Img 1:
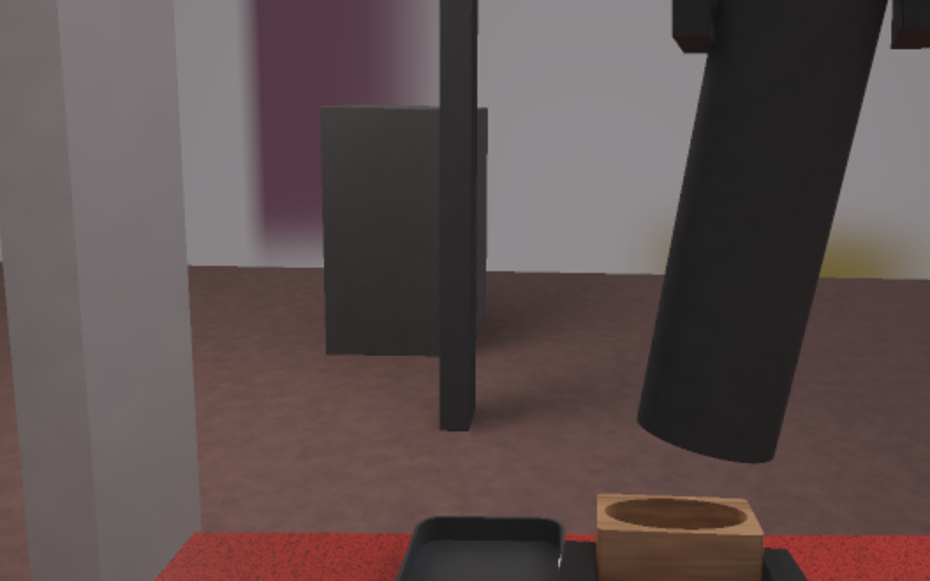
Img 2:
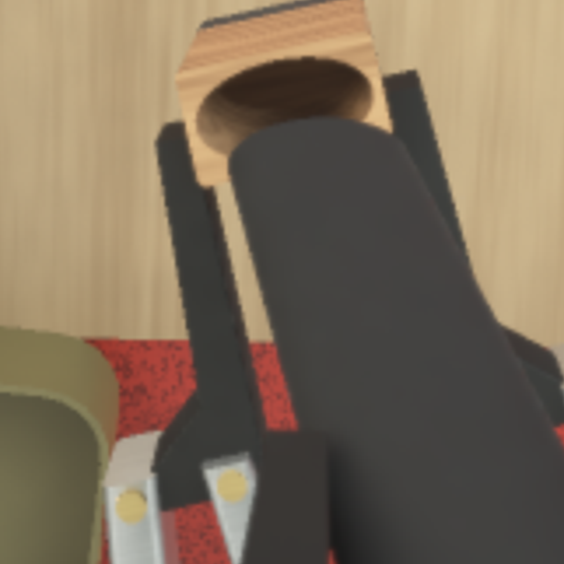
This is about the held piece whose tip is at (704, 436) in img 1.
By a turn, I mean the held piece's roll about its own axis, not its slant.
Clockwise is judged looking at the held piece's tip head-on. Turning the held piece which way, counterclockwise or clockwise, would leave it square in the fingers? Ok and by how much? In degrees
1 degree clockwise
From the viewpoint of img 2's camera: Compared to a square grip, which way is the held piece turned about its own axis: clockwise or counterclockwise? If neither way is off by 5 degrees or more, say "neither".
neither
